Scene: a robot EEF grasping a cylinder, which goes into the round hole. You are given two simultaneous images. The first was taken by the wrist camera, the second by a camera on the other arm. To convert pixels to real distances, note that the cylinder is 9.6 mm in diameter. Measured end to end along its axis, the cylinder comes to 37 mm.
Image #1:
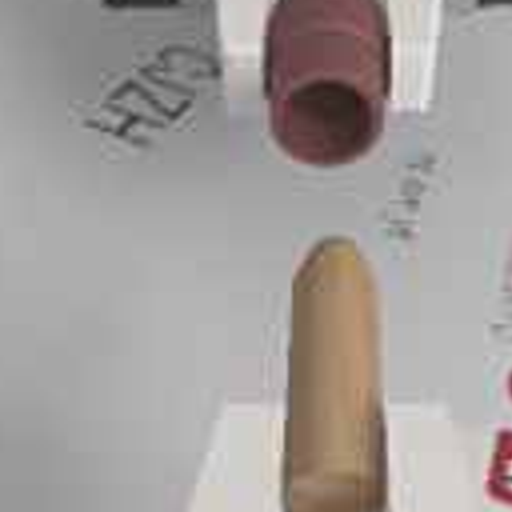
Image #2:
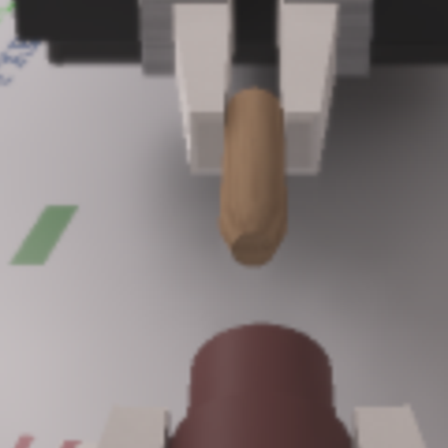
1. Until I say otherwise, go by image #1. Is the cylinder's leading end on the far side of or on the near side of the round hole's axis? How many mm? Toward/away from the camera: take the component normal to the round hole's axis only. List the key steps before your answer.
Image #1: tip at [334, 255], round hole at [326, 120]
Image #2: tip at [253, 250], round hole at [261, 373]
Let g be the gap along the axis, d the offset away from image #1's camera, and s the offset to the right in image #1
s ≈ 1.1 mm
In image #1 it looks 15.8 mm out along the axis: 0.52 g + 0.86 d - 0.01 s = 15.8
In image #2 it looks 16.6 mm out along the axis: 0.69 g - 0.72 d - 0.01 s = 16.6
Solving: g = 26.5 mm, d = 2.3 mm
Answer: 2.3 mm to the far side

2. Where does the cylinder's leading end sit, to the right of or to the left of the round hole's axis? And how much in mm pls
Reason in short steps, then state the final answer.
Tip at [334, 255], round hole at [326, 120]
Gap along the axis ≈ 26.5 mm
Pushed straight in, it lands at [334, 136]
Its miss has a component of 8.2 px right
Scale that way ≈ 7.33 px/mm
Offset = 8.2 / 7.33 = 1.1 mm
Answer: 1.1 mm right

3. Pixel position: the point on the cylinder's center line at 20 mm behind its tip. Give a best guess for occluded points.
[334, 374]

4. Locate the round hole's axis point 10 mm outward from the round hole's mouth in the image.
[326, 160]

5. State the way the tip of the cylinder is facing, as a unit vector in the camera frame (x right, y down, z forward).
[0.03, -0.40, 0.92]

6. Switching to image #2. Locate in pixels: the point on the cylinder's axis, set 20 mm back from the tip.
[253, 170]

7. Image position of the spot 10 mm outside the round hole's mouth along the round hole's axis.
[261, 315]

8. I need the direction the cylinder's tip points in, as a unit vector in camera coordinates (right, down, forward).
[0.00, 0.39, -0.92]

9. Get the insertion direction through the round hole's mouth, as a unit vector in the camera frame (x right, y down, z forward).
[0.00, 0.39, -0.92]

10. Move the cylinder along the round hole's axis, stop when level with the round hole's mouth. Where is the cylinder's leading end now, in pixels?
[251, 388]
